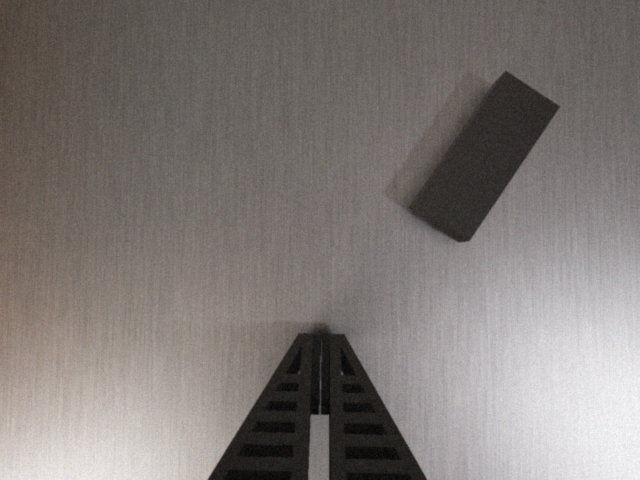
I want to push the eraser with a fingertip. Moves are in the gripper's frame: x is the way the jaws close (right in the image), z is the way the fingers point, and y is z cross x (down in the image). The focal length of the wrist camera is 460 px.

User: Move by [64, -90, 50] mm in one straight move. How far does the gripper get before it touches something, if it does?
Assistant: About 48 mm
